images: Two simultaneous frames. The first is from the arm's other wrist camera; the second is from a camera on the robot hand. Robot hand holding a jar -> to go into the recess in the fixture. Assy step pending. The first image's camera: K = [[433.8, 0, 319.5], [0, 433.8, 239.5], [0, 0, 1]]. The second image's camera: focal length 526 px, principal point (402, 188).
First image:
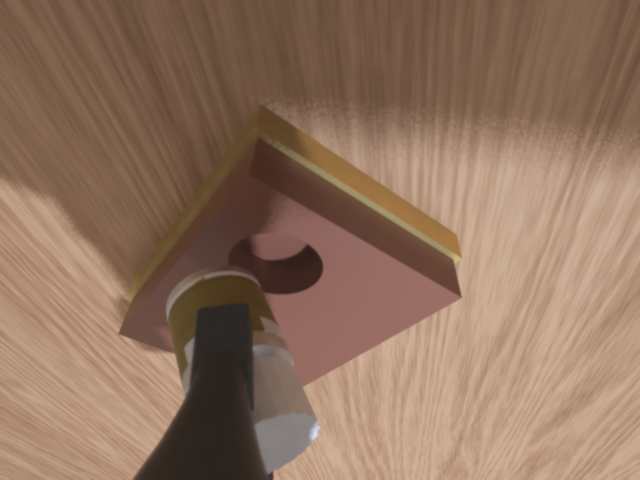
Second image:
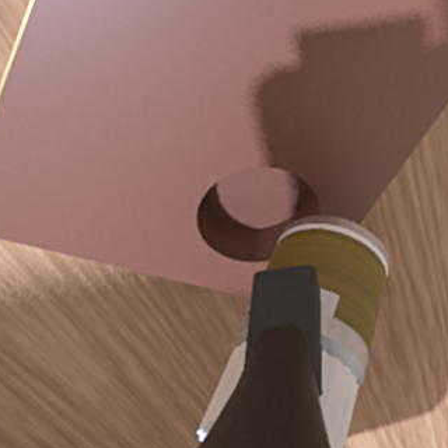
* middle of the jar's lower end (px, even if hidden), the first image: (212, 295)
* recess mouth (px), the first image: (275, 266)
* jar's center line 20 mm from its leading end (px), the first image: (235, 363)
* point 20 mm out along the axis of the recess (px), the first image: (266, 335)
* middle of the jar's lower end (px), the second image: (337, 247)
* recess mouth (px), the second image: (260, 217)
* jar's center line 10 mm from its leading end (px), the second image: (323, 289)
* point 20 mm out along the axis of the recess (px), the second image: (269, 288)
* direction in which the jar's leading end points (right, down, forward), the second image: [0.16, -0.67, 0.73]
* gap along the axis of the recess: 11 mm
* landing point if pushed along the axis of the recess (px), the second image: (326, 213)
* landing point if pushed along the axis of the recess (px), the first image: (222, 258)

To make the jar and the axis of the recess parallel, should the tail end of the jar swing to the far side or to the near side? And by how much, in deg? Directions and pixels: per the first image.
far side, 12°

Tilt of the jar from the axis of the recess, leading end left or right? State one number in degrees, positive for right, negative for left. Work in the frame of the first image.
-24

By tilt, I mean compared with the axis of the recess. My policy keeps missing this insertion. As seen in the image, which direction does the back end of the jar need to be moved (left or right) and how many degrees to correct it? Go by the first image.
Left, 24 degrees

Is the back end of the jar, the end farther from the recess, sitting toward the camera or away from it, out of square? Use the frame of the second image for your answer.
Away from it
